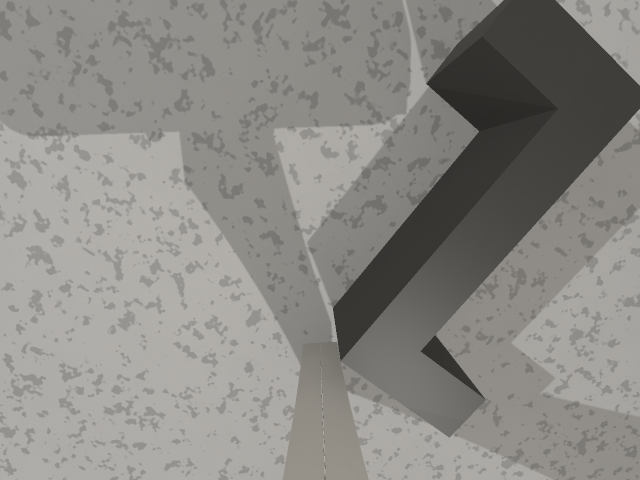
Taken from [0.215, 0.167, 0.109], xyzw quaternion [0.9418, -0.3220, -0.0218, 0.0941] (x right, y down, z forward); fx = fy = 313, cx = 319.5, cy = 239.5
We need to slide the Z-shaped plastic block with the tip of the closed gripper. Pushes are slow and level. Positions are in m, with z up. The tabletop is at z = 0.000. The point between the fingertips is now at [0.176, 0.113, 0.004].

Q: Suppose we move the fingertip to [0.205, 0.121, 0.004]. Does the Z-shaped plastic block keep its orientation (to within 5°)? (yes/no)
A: yes

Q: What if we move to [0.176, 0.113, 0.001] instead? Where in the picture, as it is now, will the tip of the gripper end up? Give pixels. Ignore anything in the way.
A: [318, 358]

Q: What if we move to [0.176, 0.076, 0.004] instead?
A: [378, 428]

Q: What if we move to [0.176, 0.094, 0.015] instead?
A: [355, 418]

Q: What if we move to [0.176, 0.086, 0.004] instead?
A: [364, 412]
